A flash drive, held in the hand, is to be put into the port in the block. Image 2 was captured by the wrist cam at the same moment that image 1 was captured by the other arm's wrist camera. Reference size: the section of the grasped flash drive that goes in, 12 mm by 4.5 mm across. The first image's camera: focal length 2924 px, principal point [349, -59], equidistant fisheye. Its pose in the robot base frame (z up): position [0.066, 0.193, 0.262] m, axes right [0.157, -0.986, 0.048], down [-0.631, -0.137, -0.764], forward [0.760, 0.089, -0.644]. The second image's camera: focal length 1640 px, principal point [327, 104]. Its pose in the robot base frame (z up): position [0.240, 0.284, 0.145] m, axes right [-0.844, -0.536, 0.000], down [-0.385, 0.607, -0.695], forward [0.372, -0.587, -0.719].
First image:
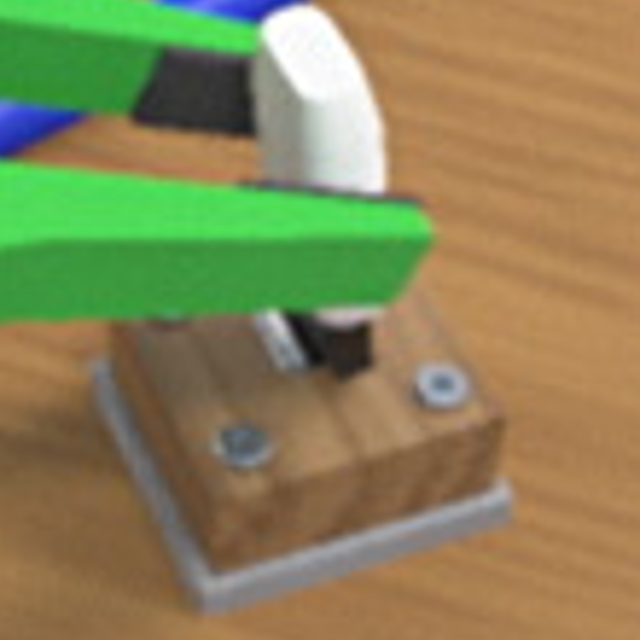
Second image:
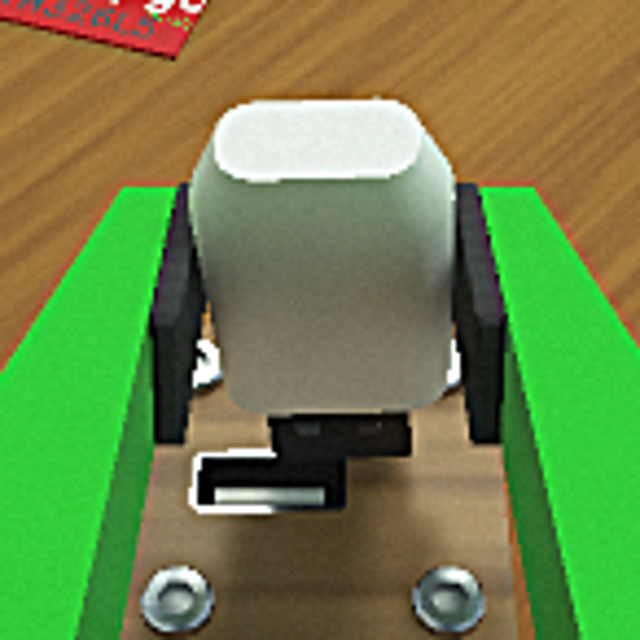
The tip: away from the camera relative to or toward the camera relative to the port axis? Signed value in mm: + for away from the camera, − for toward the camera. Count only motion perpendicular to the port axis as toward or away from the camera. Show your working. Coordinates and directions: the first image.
The first image: tip at [335, 341], port at [290, 327]
The second image: tip at [342, 436], port at [269, 481]
Let g be the gap along the axis, d the offset away from the first image's camera, and s the offset to the right in the first image
s ≈ 5.1 mm
In the first image it looks -1.3 mm out along the axis: 0.67 g + 0.74 d - 0.01 s = -1.3
In the second image it looks 6.5 mm across the axis (right is positive): -0.87 d + 0.49 s = 6.5
Solving: g = 3.2 mm, d = -4.6 mm
Answer: -4.6
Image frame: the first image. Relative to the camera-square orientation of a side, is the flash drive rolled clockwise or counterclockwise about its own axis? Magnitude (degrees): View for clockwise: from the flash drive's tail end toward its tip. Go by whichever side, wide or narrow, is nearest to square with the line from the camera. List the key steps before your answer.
Across its tip, its midline runs from [316, 348] to [354, 335]
Square to the camera, that would run from [315, 343] to [355, 340]
So it's rolled about 20° counterclockwise
Answer: Counterclockwise, 20 degrees
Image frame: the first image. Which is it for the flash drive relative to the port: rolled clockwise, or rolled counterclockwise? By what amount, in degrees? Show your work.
Across its tip, its midline runs from [316, 348] to [354, 335]
Matched to the port, that would run from [316, 348] to [354, 335]
So it's rolled about 0°
Answer: 0 degrees
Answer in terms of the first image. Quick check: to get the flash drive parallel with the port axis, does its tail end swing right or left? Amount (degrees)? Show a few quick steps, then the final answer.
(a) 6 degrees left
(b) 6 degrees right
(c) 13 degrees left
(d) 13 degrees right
Tip at [335, 341]
30 mm back along its center line: [319, 146]
If it were straight, that would be at [348, 147]
The difference has a component of 28.8 px left
At about 9.68 px/mm, that's 28.8 / 9.68 = 3.0 mm
Its tail end leans asin(3.0 / 30) = 6° that way, so its tip points right
Answer: b
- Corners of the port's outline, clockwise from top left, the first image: [248, 294], [289, 283], [333, 360], [290, 372]
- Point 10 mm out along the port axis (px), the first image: [293, 266]
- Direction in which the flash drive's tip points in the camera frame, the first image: [0.05, 0.77, 0.64]
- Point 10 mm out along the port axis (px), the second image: [266, 419]
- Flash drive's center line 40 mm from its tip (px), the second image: [319, 165]
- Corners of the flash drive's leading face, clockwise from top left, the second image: [274, 415], [409, 412], [411, 458], [273, 461]
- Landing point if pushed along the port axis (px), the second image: [341, 456]
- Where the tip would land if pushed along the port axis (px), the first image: [334, 360]
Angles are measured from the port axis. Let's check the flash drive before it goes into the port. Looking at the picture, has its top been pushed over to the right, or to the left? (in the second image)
Left
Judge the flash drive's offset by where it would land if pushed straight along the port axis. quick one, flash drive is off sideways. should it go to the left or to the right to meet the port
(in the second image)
to the left
